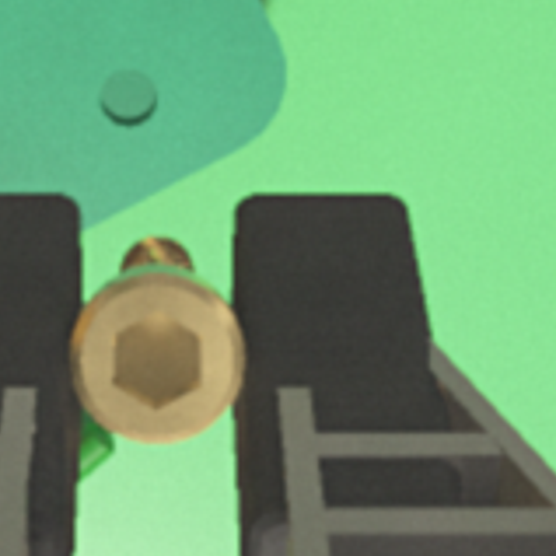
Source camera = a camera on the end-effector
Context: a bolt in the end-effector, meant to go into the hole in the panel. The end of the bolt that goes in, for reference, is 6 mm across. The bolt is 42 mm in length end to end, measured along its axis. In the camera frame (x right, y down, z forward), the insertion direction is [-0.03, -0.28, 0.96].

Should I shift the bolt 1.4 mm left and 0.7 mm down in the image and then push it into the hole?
Not yet. Tilt the bolt's tail end 10.7° down in the image, pivoting on its tip. Then make that move, and guide it straight in.
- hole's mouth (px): [128, 98]
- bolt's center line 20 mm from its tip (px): [157, 306]
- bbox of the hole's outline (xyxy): [99, 69, 157, 126]
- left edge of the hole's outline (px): [99, 98]
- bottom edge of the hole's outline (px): [128, 126]
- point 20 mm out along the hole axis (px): [130, 135]
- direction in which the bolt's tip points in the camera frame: [0.00, -0.09, 1.00]
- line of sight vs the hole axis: 11.4°
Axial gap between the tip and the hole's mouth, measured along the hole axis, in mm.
Hard to tell when looking along the axis: probably 67 to 88 mm. A side view would settle it.
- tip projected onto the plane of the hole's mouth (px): [140, 92]
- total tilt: 10.8°
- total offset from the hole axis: 1.6 mm
